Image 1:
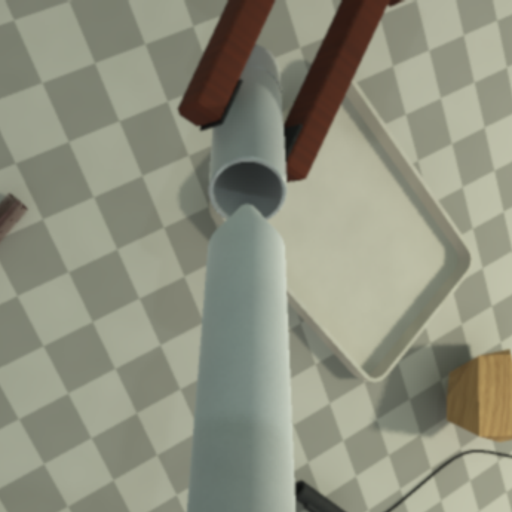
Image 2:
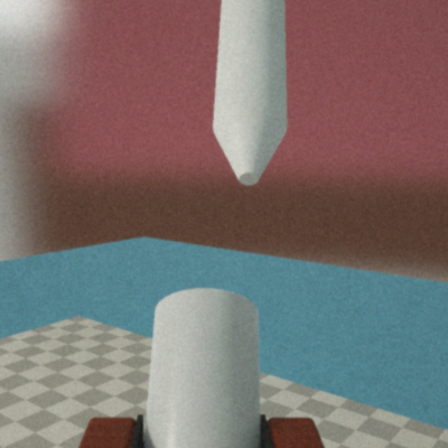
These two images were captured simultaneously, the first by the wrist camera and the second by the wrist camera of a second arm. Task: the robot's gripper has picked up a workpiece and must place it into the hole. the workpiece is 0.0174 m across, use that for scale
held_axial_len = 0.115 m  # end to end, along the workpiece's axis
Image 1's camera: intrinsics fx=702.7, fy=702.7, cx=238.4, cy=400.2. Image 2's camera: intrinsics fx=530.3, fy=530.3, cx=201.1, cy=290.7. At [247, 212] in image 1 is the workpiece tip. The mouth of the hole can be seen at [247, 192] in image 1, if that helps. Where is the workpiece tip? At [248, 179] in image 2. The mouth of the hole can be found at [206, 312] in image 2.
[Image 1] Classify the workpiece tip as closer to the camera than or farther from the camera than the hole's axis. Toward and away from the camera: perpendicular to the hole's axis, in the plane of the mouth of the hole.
Closer
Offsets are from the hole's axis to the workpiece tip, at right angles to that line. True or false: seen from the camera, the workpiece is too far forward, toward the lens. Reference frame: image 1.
True
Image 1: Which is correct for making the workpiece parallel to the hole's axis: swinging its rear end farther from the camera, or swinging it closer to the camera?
Farther
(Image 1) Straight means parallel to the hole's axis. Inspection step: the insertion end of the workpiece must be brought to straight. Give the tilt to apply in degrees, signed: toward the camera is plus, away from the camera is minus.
2°
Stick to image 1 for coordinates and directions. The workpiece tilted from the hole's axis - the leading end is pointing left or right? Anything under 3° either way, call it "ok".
ok
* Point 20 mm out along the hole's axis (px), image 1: [247, 236]
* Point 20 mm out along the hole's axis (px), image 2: [209, 235]
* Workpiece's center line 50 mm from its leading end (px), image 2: [252, 32]
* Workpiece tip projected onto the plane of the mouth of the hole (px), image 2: [249, 289]
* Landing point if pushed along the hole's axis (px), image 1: [247, 148]
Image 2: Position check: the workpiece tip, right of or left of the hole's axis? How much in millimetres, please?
Right, 9 mm
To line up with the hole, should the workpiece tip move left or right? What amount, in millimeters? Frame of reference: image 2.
Left, 9 mm
